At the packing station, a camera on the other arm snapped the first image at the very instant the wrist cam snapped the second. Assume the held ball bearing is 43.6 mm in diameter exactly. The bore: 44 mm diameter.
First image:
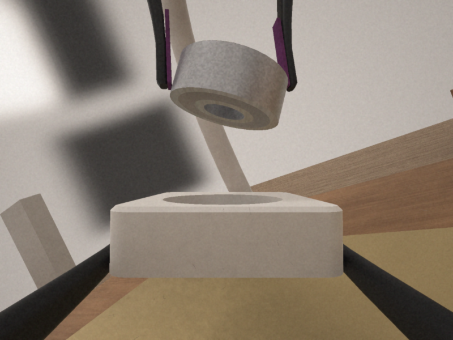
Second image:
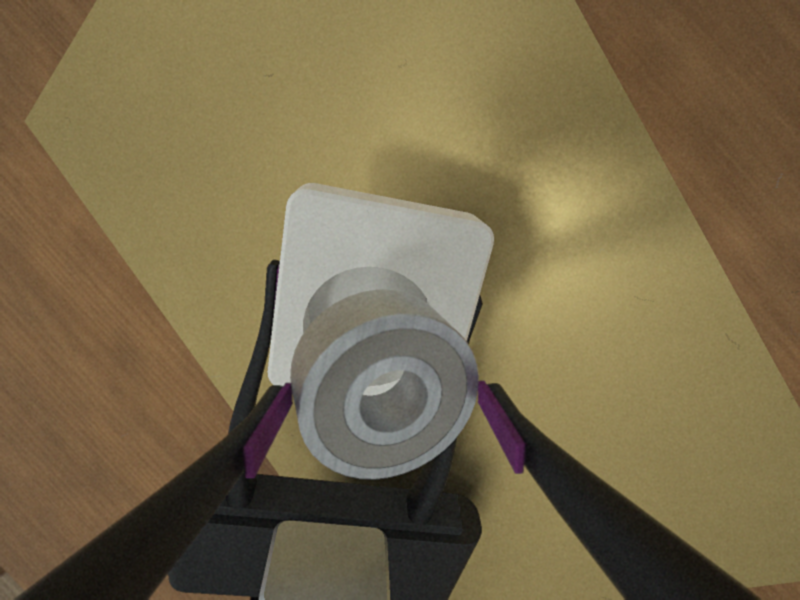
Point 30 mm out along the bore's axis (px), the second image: (370, 375)
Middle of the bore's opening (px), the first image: (222, 198)
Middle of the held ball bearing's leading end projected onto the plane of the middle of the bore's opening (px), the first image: (224, 197)
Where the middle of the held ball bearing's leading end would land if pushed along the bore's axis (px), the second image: (372, 317)
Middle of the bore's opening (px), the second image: (369, 329)
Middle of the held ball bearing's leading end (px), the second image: (375, 367)
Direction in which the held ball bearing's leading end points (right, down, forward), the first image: [-0.24, 0.97, -0.07]
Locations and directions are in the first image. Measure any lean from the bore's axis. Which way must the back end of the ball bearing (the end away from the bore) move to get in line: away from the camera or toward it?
Toward it
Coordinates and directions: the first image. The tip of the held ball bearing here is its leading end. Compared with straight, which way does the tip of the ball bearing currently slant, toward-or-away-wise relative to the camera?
Toward the camera
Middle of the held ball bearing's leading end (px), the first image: (224, 112)
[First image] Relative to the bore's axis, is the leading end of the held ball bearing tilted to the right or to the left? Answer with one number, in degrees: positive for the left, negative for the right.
14
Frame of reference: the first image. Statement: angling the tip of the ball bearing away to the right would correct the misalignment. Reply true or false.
true
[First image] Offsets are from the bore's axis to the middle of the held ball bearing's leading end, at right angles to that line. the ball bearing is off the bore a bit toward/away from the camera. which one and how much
away, 4.4 mm
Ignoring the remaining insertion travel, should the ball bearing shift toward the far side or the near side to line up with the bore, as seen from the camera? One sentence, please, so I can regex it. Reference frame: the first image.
It should shift toward the near side.
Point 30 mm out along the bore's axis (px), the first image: (222, 118)
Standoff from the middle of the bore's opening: 3.36 cm
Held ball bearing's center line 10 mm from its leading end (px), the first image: (230, 88)
